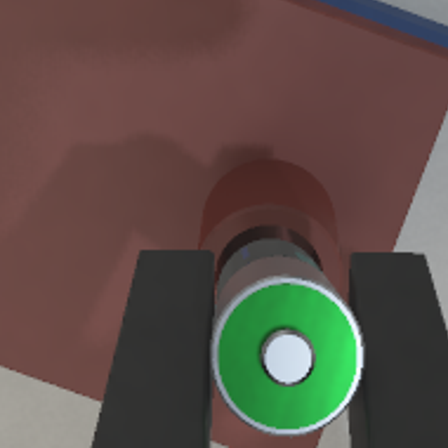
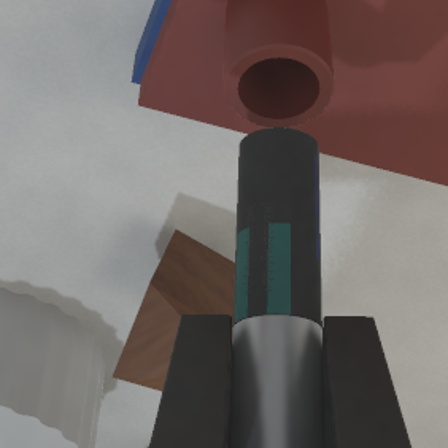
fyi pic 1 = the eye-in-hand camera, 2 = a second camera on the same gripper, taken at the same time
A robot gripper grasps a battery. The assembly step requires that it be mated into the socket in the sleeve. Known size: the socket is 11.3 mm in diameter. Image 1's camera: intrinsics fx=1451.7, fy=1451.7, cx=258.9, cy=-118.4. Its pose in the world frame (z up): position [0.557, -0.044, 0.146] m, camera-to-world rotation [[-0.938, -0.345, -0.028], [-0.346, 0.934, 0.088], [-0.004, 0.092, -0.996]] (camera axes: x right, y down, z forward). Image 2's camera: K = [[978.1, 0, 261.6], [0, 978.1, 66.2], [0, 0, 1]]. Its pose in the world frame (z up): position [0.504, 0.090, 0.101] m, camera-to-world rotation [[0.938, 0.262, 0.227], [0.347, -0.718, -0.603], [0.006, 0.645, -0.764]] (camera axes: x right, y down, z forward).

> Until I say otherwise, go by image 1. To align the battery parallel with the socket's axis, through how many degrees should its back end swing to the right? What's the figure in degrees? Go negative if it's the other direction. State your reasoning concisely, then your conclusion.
Leading end at (270,294)
30 mm back along its center line: (280,331)
If it were straight, that would be at (272,440)
The difference has a component of 9.5 px to the right
At about 13.04 px/mm, that's 9.5 / 13.04 = 0.7 mm
Its back end leans asin(0.7 / 30) = 1° that way, so its leading end points to the left
Final answer: -1

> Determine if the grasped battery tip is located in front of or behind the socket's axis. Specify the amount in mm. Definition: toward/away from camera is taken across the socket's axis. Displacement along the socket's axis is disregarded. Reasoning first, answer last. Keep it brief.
Image 1: leading end at (270,294), socket at (269,277)
Image 2: leading end at (278,145), socket at (278,89)
Let g be the gap along the axis, d the offset away from image 1's camera, and s the offset to the right in image 1
s ≈ 0.2 mm
In image 1 it looks 1.5 mm out along the axis: 0.35 g + 0.94 d = 1.5
In image 2 it looks 7.4 mm out along the axis: 0.66 g - 0.75 d - 0.02 s = 7.4
Solving: g = 9.2 mm, d = -1.8 mm
Final answer: In front, 1.8 mm

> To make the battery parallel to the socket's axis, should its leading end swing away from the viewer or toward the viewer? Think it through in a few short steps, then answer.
Leading end at (270,294)
30 mm back along its center line: (280,331)
If it were straight, that would be at (272,440)
The difference has a component of 103.2 px toward the viewer
At about 12.57 px/mm, that's 103.2 / 12.57 = 8.2 mm
Its back end leans asin(8.2 / 30) = 16° that way, so its leading end points away from the viewer
Final answer: Toward
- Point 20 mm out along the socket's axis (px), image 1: (269,358)
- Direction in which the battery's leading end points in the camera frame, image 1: [-0.02, 0.18, 0.98]
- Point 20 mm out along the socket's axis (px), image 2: (281,197)
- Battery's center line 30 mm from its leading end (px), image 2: (277,374)
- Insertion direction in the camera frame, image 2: [-0.01, -0.64, 0.76]
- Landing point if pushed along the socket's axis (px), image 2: (277,98)
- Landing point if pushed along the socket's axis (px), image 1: (270,261)

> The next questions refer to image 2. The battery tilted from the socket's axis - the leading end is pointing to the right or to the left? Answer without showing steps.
Right

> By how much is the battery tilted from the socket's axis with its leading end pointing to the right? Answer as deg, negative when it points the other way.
2
